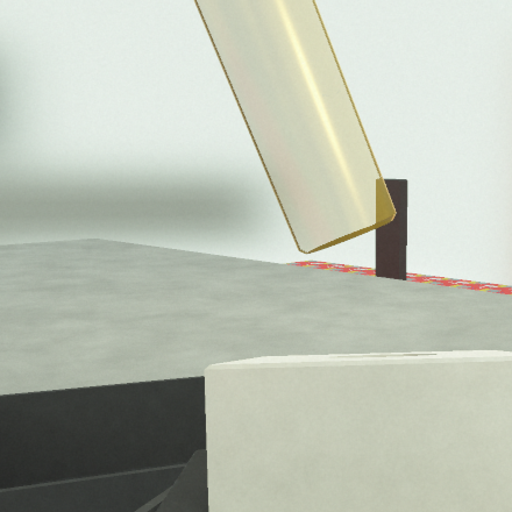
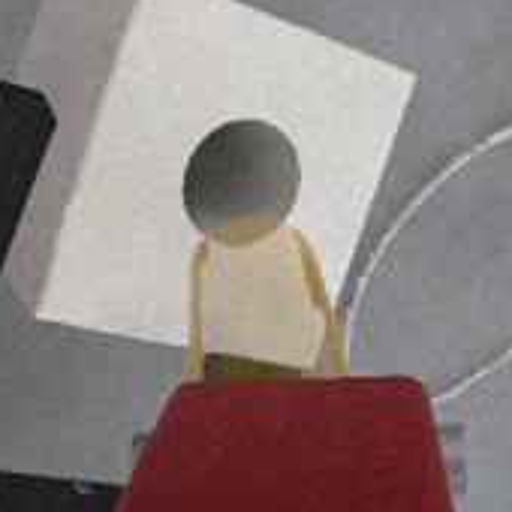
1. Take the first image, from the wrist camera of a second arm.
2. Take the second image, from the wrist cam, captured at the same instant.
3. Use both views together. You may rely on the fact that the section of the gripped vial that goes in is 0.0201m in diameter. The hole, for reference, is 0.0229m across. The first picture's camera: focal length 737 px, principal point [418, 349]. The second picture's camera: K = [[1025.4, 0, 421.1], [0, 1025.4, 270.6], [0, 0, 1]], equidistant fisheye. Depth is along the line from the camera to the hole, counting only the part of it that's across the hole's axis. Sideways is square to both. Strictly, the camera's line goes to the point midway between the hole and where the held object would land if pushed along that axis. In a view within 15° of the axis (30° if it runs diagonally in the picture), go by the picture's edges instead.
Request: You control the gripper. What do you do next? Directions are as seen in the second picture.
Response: Swing the gripped vial's rear end 16° toward the top of the picture and 17° away from the viewer, pivoting on its tip. Move the gripped vial 12 mm toward the top of the picture and 3 mm away from the viewer. Then guide it straight in.
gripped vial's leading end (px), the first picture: [349, 236]
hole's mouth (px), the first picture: [383, 355]
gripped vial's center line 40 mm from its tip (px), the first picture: [265, 26]
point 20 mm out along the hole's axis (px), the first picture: [380, 259]
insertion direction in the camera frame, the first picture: [0.03, 1.00, 0.02]
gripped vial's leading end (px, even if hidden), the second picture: [253, 274]
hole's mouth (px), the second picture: [243, 183]
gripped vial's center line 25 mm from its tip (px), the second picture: [264, 349]
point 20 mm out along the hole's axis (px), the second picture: [297, 211]
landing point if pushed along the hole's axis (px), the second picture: [194, 234]
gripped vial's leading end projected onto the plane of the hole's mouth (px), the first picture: [352, 357]

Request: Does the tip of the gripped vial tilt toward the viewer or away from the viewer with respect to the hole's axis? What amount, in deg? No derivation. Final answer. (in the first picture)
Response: away, 12°

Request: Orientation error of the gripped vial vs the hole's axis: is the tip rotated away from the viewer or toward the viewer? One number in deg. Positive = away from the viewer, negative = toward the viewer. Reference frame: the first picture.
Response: 12

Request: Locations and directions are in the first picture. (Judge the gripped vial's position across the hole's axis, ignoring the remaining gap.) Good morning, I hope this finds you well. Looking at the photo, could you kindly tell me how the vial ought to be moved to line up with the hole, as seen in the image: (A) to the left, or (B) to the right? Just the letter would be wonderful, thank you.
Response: B
